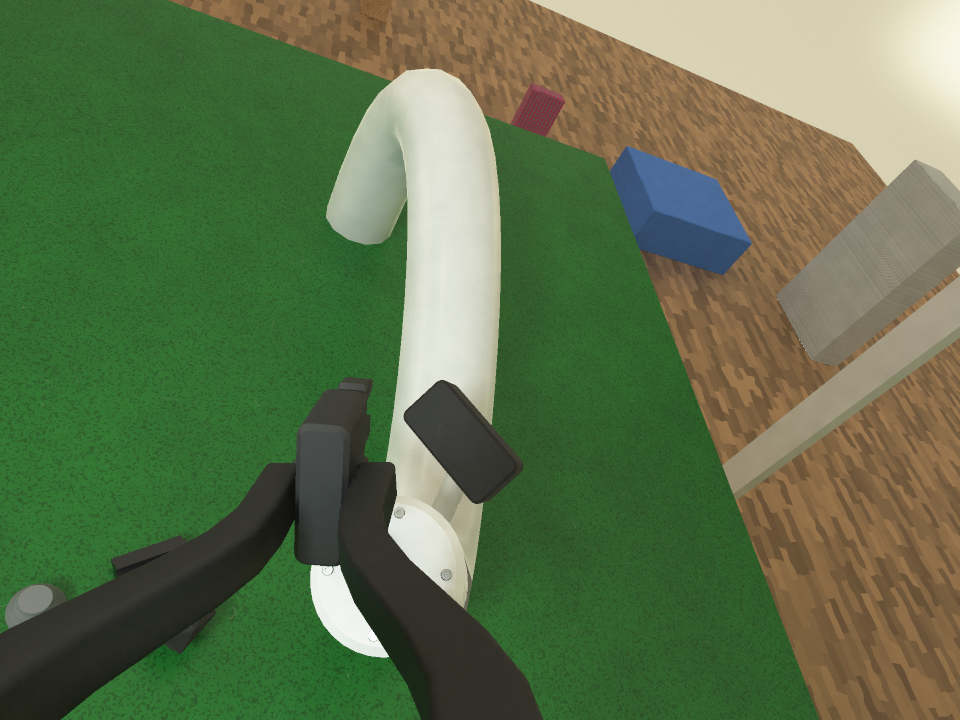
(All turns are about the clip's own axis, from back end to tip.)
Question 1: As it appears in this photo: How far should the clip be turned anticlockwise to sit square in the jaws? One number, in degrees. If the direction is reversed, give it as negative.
+7
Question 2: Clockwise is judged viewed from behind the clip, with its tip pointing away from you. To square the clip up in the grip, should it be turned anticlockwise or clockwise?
anticlockwise
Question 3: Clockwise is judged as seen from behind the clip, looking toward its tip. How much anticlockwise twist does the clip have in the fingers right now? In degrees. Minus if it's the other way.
-7
